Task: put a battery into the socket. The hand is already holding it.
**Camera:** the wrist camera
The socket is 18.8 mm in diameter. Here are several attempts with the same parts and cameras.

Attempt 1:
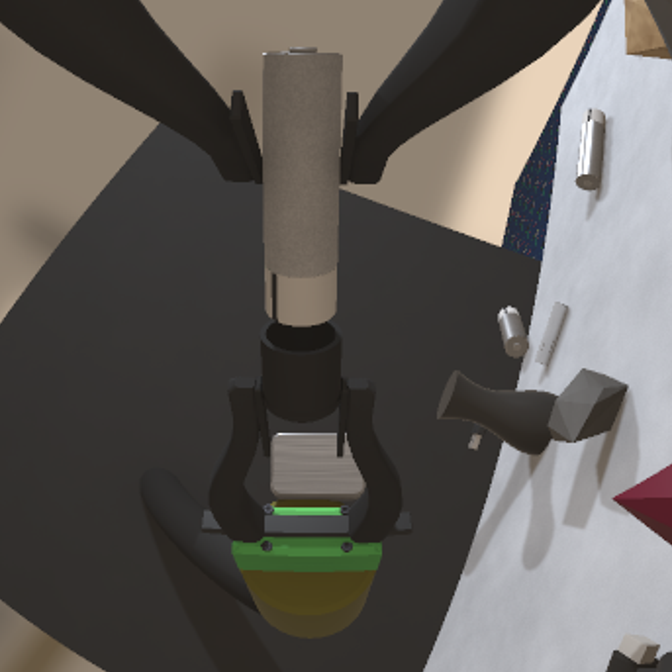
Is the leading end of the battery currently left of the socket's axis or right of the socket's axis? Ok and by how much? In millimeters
Right, 0.1 mm
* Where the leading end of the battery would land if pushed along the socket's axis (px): (301, 333)

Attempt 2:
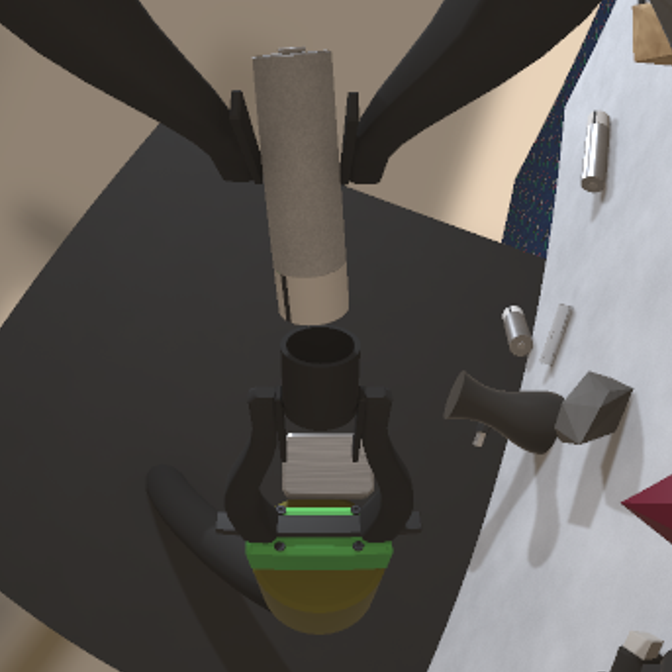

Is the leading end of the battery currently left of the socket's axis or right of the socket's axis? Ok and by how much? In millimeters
Left, 1.7 mm
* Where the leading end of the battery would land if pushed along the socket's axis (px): (314, 346)
